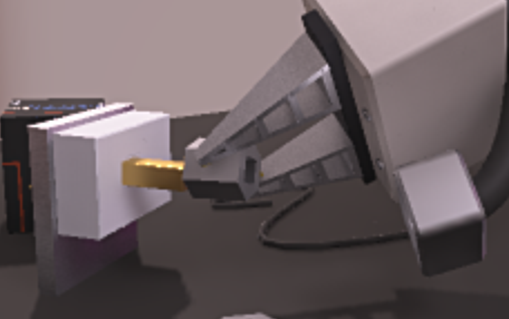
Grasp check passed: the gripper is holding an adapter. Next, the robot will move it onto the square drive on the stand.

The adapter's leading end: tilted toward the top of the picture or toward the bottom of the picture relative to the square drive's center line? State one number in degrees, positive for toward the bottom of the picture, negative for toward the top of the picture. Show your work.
Leading end at [195, 167]
20 mm back along its center line: [243, 170]
If it were straight, that would be at [243, 172]
The difference has a component of 2.2 px toward the top of the picture
At about 2.65 px/mm, that's 2.2 / 2.65 = 0.8 mm
Its rear end leans asin(0.8 / 20) = 2° that way, so its leading end points toward the bottom of the picture
Answer: 2
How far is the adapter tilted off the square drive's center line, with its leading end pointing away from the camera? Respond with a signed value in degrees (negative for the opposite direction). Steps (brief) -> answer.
If it were straight, the adapter would be seen about 64° from end-on
It's seen about 63° from end-on
Its rear end leans 64 - 63 = 1° nearer to the camera, so its leading end points further from the camera
Answer: 1
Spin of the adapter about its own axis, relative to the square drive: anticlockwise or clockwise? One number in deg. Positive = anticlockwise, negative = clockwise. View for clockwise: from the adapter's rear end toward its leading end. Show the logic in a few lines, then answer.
Across its leading end, its midline runs from [192, 195] to [199, 139]
Matched to the square drive, that would run from [197, 195] to [194, 139]
So it's rolled about 22° clockwise
Answer: -22
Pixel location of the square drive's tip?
[187, 177]
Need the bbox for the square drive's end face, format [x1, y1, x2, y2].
[181, 162, 193, 192]
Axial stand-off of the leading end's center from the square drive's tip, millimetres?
3.7 mm
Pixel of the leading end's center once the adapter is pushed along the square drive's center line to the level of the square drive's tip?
[187, 166]
